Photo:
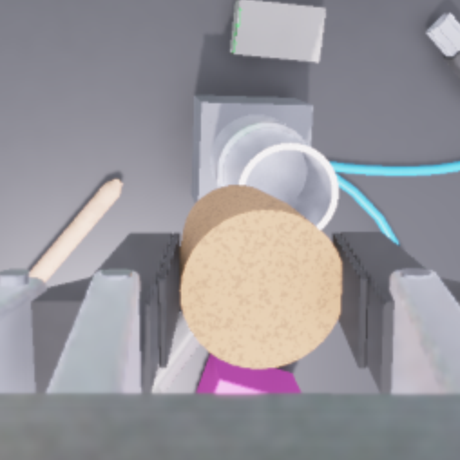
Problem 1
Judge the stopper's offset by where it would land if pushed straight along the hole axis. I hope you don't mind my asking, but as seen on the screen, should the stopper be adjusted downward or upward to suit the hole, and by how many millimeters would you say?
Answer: Downward, 5.6 mm
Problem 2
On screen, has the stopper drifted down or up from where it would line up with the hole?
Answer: Up
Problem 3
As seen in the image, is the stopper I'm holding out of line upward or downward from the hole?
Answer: upward
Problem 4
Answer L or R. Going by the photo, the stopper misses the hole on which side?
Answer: L
